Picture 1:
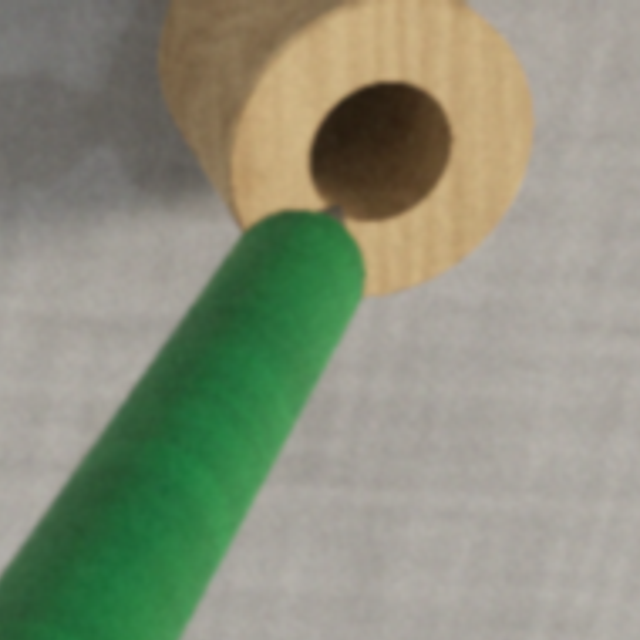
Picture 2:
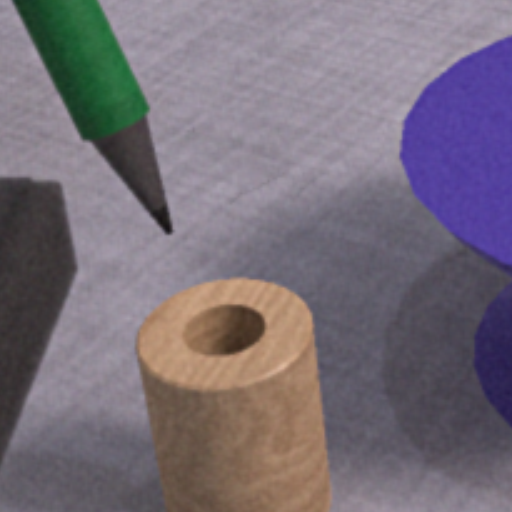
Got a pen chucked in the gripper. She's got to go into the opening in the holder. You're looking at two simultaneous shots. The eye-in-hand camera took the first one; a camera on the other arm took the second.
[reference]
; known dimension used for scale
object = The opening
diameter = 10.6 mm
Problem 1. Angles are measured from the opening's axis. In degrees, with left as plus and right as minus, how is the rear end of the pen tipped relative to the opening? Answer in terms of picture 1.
+22°
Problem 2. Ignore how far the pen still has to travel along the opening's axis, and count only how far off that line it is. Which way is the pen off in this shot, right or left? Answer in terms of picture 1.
It's off to the left.
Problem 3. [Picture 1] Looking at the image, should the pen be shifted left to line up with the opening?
No
